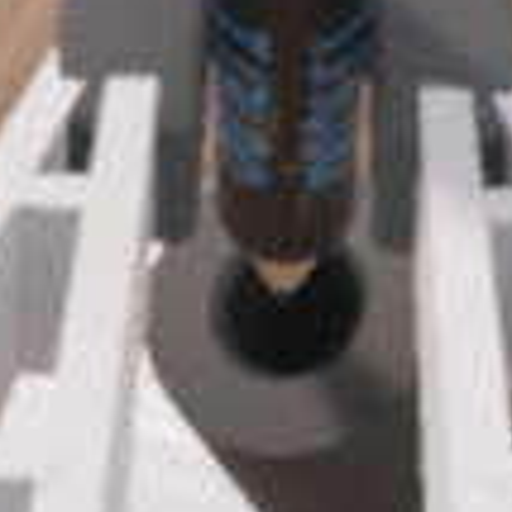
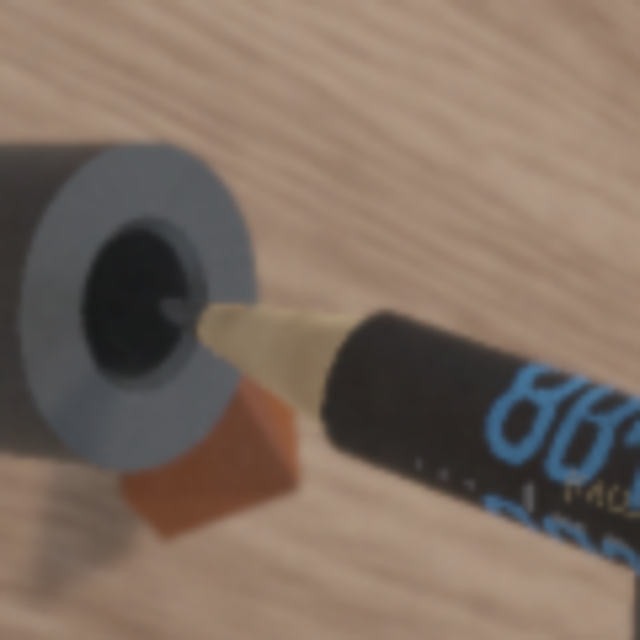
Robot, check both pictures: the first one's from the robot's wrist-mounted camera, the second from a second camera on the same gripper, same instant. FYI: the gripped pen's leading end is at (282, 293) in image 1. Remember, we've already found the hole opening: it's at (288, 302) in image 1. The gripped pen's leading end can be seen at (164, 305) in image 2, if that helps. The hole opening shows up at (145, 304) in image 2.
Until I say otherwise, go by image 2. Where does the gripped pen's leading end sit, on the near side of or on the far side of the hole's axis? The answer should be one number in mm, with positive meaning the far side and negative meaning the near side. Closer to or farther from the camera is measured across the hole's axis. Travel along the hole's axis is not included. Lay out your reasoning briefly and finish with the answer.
Image 2: leading end at (164, 305), hole at (145, 304)
Image 1: leading end at (282, 293), hole at (288, 302)
Let g be the gap along the axis, d the offset away from image 2's camera, and s the offset downward in image 2
s ≈ 0.0 mm
In image 2 it looks 1.1 mm out along the axis: 0.7 g + 0.71 d = 1.1
In image 1 it looks 0.0 mm across the axis (right is positive): 0.8 d + 0.6 s = 0.0
Solving: g = 1.6 mm, d = 0.0 mm
Answer: 0.0
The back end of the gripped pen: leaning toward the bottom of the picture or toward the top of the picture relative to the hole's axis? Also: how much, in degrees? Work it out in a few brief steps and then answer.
Leading end at (164, 305)
30 mm back along its center line: (558, 453)
If it were straight, that would be at (551, 330)
The difference has a component of 123.9 px toward the bottom of the picture
At about 18.39 px/mm, that's 123.9 / 18.39 = 6.7 mm
Its back end leans asin(6.7 / 30) = 13° that way, so its leading end points toward the top of the picture
Answer: down, 13 deg
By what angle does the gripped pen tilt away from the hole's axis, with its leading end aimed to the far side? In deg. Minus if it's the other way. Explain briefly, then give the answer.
If it were straight, the gripped pen would be seen about 45° from end-on
It's seen about 51° from end-on
Its back end leans 51 - 45 = 6° to the far side, so its leading end points to the near side
Answer: -6
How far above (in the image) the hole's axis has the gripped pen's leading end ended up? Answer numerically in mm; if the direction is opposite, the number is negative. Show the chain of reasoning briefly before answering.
Leading end at (164, 305), hole at (145, 304)
Gap along the axis ≈ 1.6 mm
Pushed straight in, it lands at (145, 304)
Its miss has a component of 0.1 px toward the bottom of the picture
Scale that way ≈ 15.97 px/mm
Offset = 0.1 / 15.97 = 0.0 mm
Answer: 0.0
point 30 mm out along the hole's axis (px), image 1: (173, 120)
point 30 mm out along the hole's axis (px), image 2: (527, 328)
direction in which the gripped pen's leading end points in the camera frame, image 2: [-0.82, -0.19, 0.53]
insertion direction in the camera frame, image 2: [-0.81, 0.05, 0.58]
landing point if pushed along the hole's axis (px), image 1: (288, 302)
